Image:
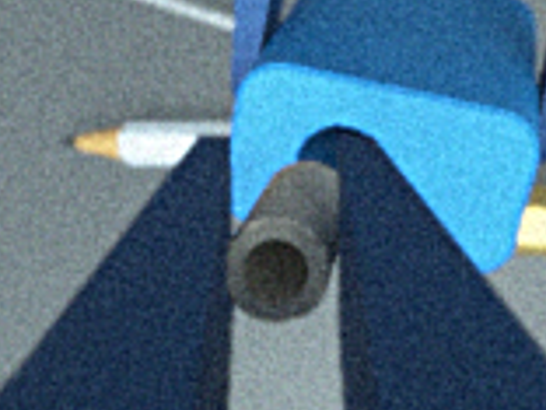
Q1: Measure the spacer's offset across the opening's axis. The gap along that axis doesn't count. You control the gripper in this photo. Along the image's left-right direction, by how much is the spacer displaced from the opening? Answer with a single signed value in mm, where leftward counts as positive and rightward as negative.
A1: +1.7 mm

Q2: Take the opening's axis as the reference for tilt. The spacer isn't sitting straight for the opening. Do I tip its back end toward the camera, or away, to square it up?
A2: Away

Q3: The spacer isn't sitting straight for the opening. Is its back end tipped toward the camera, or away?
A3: Toward

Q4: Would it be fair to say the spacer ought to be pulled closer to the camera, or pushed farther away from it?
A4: pushed
